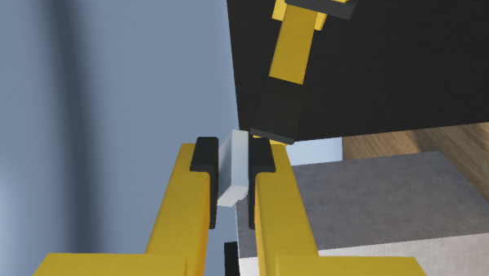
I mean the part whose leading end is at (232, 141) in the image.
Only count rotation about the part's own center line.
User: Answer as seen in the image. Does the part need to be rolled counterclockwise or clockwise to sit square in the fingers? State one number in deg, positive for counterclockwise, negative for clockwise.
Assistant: 17
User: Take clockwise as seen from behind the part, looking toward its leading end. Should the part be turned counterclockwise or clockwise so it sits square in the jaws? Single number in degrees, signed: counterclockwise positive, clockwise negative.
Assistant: 17
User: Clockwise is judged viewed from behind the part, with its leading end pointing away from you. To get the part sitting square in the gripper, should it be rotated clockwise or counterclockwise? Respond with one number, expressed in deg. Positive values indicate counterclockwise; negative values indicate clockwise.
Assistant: 17
